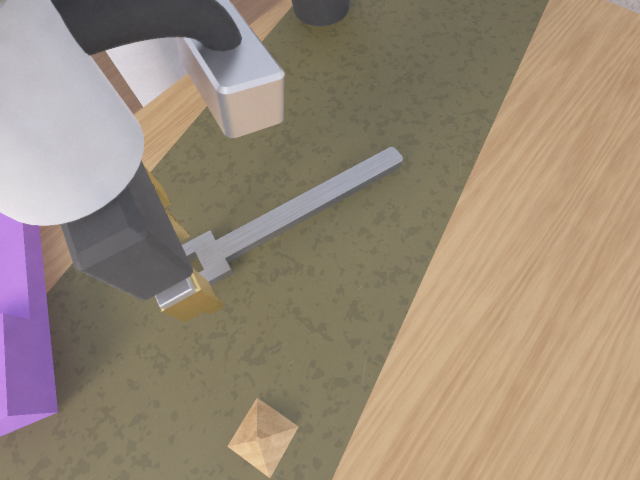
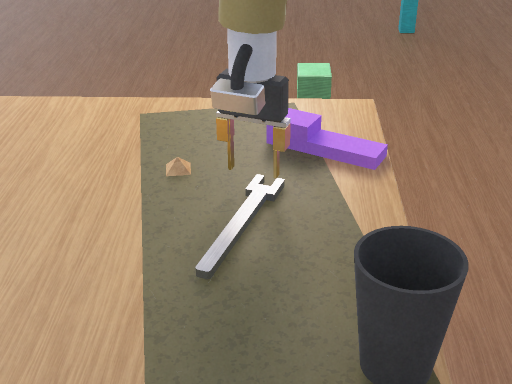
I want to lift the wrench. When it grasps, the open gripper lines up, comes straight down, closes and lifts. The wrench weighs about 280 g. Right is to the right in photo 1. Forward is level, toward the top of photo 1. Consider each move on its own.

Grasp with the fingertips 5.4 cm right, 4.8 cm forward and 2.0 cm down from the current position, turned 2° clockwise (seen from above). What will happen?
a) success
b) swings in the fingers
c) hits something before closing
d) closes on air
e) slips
a

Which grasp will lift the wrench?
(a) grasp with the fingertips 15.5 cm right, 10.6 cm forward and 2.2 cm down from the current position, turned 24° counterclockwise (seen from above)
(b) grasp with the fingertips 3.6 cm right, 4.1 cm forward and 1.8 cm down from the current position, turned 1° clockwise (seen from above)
(b)

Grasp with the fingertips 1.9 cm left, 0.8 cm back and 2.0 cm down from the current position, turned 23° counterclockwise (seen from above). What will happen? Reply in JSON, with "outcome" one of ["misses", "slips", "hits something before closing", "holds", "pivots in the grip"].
{"outcome": "pivots in the grip"}
